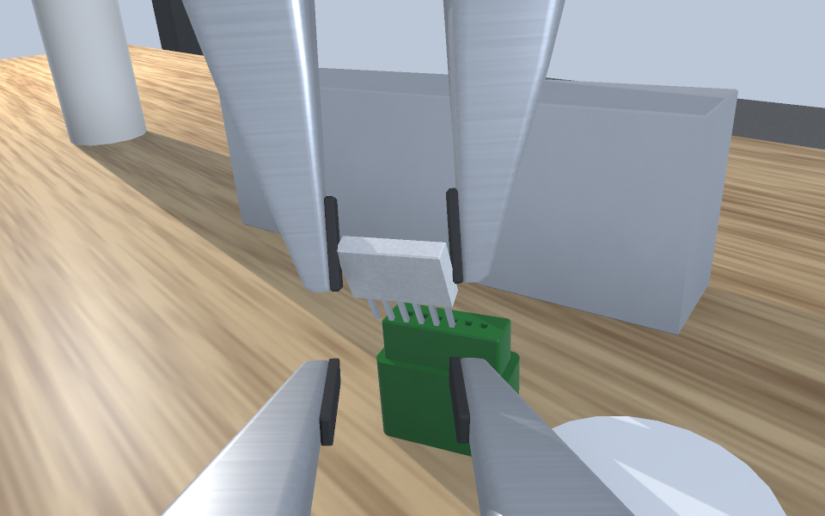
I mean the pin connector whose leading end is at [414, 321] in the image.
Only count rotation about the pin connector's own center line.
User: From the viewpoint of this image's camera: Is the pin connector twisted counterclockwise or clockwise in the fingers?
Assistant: Clockwise
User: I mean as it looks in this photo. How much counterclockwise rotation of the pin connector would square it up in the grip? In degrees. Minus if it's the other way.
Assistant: +21
